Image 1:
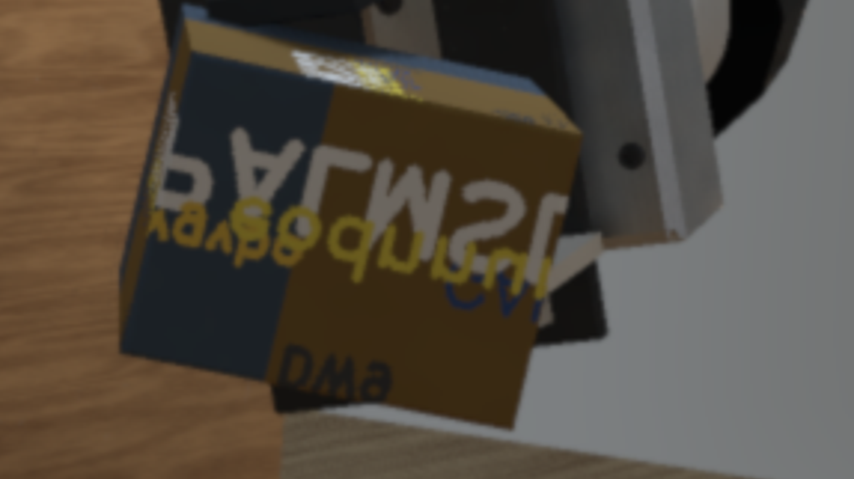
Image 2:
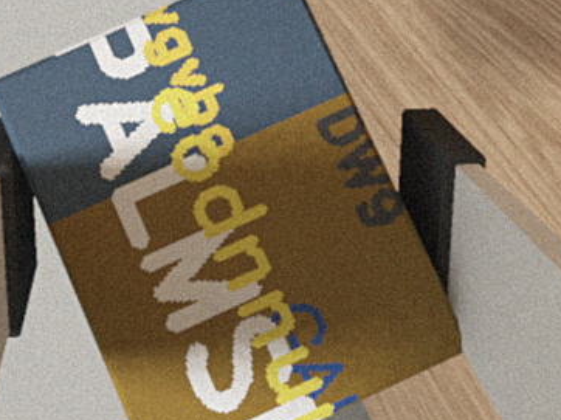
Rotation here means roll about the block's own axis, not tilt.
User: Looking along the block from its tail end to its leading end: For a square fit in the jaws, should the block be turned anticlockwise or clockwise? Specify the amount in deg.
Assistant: 23° clockwise
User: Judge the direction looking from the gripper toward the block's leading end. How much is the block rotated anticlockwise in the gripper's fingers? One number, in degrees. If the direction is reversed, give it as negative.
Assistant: 23
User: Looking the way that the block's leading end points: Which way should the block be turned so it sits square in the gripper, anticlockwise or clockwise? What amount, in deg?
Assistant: 23° clockwise
